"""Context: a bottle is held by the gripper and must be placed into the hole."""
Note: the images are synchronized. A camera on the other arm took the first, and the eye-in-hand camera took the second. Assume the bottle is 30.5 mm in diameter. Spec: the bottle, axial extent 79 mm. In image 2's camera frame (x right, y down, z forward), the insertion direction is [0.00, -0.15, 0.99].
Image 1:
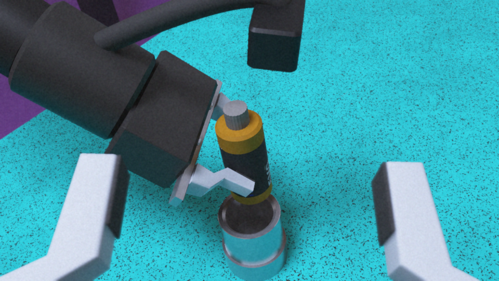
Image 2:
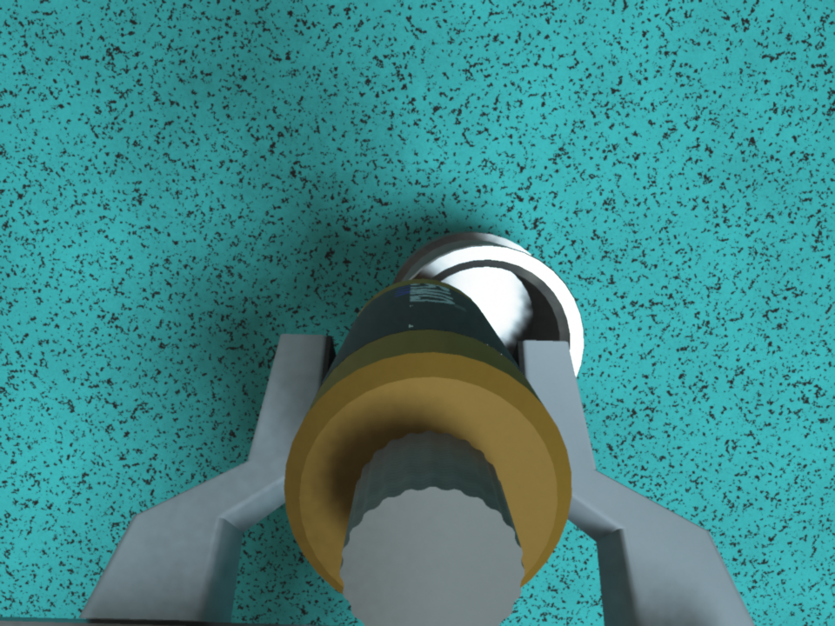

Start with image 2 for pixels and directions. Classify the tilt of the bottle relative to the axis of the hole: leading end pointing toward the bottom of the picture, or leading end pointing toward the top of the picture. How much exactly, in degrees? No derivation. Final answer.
up, 1 degree

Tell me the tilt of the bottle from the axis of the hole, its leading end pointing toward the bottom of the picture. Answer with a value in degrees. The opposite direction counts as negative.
-1

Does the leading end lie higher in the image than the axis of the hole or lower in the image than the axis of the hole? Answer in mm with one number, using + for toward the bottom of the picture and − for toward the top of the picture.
-0.9

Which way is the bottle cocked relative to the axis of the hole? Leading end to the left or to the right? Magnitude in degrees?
0 degrees

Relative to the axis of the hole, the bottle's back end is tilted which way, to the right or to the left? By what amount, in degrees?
0 degrees

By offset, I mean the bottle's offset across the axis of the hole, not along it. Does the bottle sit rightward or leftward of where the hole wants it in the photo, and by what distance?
Leftward, 14.5 mm

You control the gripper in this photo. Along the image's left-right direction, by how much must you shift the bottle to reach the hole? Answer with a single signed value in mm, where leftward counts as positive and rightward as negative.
-14.5 mm

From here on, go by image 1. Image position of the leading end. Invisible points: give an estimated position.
(251, 189)

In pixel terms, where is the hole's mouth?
(248, 211)

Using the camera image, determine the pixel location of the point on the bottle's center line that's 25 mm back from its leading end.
(247, 166)

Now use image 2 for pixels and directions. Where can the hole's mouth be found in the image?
(484, 345)

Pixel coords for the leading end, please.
(421, 348)

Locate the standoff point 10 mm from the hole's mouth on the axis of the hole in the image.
(490, 355)

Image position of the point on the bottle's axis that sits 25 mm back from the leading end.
(422, 382)

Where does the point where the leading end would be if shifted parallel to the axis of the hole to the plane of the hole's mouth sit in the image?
(420, 341)

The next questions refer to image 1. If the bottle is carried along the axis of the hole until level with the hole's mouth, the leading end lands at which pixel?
(252, 196)
